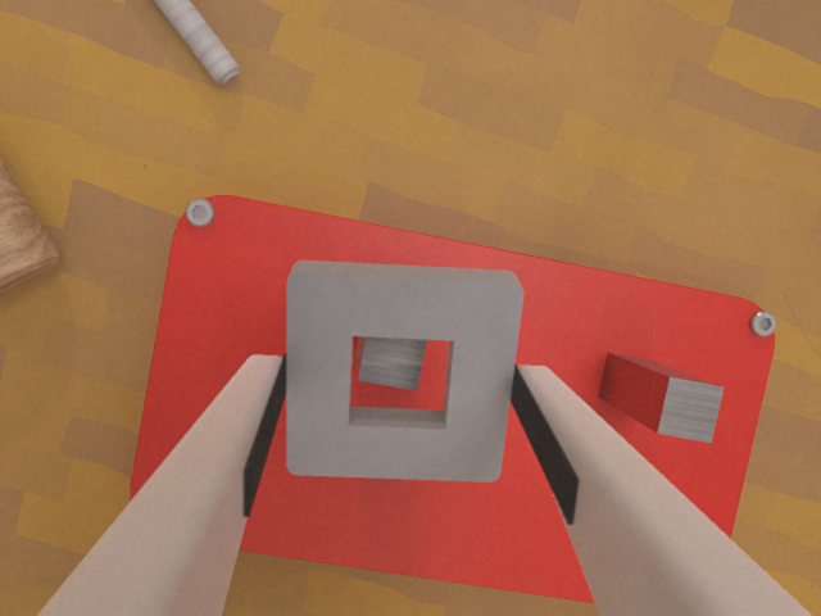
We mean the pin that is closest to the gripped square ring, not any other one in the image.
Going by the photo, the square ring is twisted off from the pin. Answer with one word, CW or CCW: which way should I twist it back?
CW

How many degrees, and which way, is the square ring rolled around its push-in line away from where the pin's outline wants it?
9° counterclockwise.

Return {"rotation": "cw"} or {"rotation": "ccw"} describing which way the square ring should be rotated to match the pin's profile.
{"rotation": "cw"}

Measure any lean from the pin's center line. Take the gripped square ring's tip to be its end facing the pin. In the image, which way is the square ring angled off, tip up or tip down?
Tip up
